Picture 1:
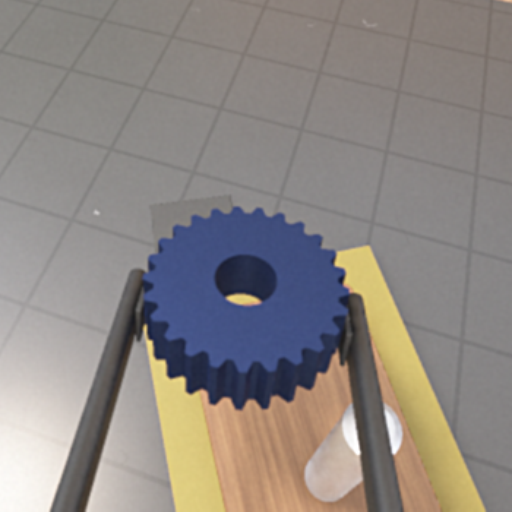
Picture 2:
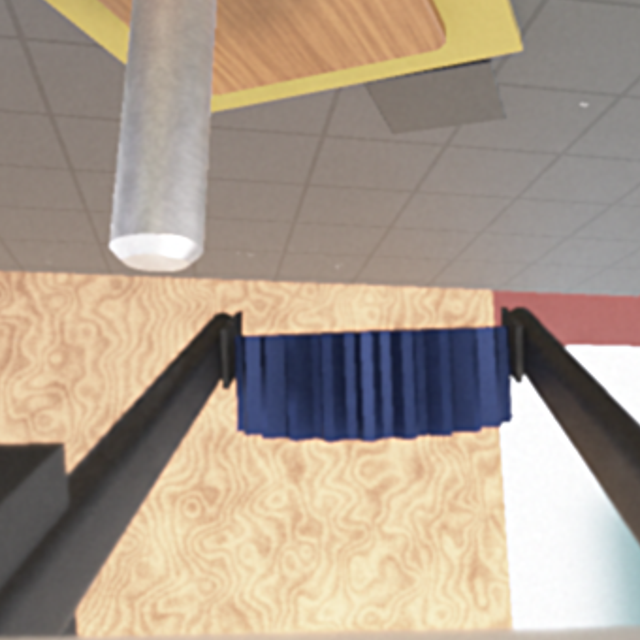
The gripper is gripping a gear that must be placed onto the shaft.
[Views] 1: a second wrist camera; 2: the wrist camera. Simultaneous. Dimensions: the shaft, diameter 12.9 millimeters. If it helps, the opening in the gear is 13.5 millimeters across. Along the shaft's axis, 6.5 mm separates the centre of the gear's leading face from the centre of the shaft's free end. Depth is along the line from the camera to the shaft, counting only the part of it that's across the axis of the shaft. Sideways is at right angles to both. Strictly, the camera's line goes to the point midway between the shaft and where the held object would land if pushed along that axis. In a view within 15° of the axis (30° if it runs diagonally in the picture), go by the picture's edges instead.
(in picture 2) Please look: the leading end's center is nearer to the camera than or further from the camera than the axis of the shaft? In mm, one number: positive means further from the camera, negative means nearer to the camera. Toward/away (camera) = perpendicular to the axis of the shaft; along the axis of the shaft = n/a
+13.9

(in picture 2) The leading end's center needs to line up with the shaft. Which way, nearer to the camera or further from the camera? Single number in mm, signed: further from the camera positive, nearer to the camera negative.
-13.9

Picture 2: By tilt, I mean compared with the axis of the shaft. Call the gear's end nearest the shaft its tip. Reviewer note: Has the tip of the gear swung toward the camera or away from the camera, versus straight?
The tip has swung 12° toward the camera.

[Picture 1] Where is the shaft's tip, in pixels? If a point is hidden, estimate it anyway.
(374, 425)

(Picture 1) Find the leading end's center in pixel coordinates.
(242, 318)

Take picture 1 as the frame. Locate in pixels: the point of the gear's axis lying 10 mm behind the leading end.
(244, 291)

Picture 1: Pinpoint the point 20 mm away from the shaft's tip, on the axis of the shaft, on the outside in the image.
(398, 399)

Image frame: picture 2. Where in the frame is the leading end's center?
(371, 330)

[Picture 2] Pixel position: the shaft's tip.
(156, 262)

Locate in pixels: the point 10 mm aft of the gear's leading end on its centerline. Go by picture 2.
(374, 393)

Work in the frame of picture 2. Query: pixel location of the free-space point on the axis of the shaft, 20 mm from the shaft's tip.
(145, 405)

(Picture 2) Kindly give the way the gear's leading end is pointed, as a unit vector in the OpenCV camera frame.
[-0.04, -0.99, 0.10]

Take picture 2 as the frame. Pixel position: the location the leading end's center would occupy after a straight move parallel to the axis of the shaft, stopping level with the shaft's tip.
(371, 291)

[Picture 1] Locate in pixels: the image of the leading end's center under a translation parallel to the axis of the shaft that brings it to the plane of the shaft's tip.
(240, 329)

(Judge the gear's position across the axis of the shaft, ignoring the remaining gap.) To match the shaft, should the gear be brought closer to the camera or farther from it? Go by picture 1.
Closer

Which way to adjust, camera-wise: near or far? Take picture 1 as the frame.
Near.
